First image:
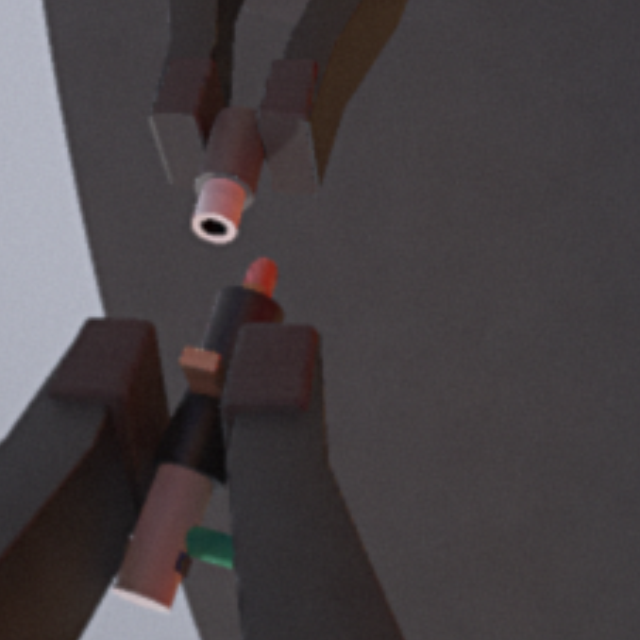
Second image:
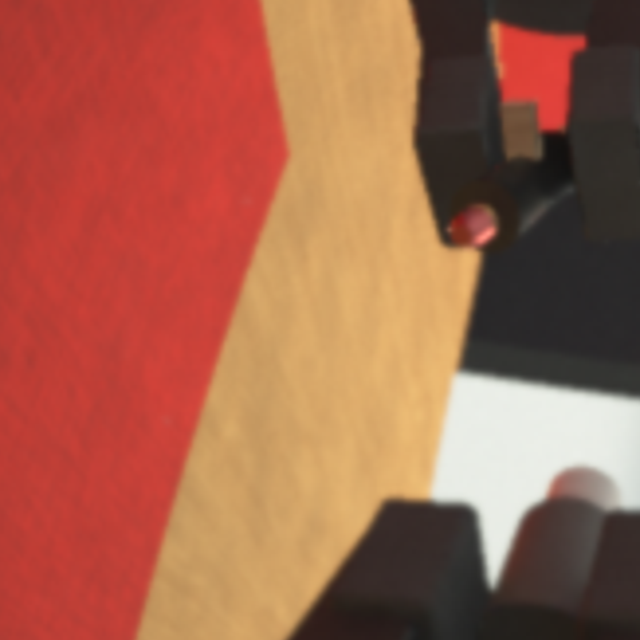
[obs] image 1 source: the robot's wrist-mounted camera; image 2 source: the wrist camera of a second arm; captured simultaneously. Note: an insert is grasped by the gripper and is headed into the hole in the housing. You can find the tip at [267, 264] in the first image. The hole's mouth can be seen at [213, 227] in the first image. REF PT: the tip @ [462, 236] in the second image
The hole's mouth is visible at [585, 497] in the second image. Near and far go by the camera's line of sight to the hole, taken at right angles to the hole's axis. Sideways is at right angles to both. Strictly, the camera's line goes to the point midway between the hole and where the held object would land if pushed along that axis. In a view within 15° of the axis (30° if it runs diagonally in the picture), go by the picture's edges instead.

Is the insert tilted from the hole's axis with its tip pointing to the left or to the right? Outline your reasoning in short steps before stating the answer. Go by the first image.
Tip at [267, 264]
30 mm back along its center line: [189, 470]
If it were straight, that would be at [221, 474]
The difference has a component of 31.5 px to the left
At about 9.07 px/mm, that's 31.5 / 9.07 = 3.5 mm
Its back end leans asin(3.5 / 30) = 7° that way, so its tip points to the right
So: right
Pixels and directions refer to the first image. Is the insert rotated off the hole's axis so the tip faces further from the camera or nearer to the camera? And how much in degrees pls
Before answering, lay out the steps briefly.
If it were straight, the insert would be seen about 55° from end-on
It's seen about 59° from end-on
Its back end leans 59 - 55 = 4° further from the camera, so its tip points nearer to the camera
So: 4° nearer
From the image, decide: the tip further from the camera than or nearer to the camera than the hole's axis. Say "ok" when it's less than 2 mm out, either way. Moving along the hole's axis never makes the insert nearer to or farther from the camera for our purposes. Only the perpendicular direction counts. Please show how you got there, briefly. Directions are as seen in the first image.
The first image: tip at [267, 264], hole at [213, 227]
The second image: tip at [462, 236], hole at [585, 497]
Let g be the gap along the axis, d the offset away from the first image's camera, and s the offset to the right in the first image
s ≈ 8.7 mm
In the first image it looks 2.6 mm out along the axis: 0.8 g + 0.6 d - 0.02 s = 2.6
In the second image it looks 22.5 mm out along the axis: 0.56 g - 0.65 d - 0.51 s = 22.5
Solving: g = 21.0 mm, d = -23.4 mm
So: nearer
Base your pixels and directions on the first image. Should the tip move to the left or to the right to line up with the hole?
left
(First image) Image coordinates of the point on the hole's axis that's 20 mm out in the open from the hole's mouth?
[185, 329]
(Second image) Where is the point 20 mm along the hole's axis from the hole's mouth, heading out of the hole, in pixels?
[614, 403]
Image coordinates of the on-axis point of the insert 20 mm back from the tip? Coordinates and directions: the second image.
[525, 184]
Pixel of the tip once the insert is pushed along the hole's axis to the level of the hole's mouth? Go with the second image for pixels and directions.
[403, 312]
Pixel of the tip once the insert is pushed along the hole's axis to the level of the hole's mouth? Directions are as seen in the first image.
[293, 149]
